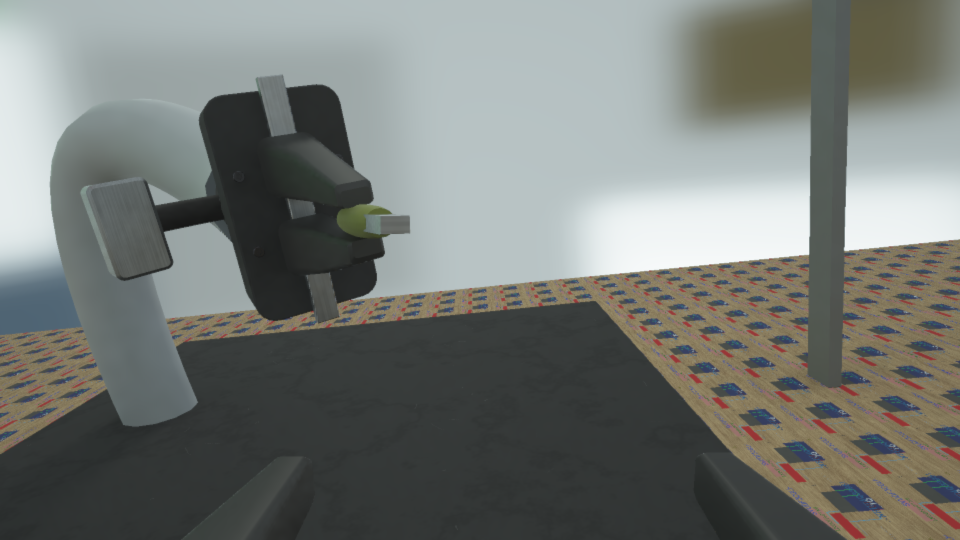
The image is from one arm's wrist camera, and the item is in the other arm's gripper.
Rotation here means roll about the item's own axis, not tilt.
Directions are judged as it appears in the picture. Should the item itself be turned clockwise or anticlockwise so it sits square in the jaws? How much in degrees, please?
11.5 degrees anticlockwise
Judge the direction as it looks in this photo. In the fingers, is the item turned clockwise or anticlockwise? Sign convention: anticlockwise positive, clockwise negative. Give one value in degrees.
-11.5
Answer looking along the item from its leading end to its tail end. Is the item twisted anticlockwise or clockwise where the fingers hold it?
Clockwise
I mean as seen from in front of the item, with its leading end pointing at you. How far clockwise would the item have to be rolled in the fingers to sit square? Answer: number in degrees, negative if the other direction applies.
-11.5
